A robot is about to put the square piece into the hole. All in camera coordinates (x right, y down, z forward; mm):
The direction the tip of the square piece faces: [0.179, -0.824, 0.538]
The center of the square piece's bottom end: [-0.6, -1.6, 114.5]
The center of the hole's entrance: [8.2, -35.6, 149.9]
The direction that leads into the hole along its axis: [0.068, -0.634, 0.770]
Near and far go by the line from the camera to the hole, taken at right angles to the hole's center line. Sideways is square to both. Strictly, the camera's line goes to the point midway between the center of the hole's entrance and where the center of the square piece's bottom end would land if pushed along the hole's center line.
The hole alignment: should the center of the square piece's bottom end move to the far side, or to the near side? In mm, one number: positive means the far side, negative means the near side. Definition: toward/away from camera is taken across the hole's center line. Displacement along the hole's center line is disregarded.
-4.1
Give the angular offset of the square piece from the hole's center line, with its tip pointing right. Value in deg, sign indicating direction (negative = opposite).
5.6
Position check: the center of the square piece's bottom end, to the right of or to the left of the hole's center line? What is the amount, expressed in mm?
5.2 mm left
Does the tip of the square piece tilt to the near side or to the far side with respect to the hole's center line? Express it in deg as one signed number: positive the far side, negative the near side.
-17.6
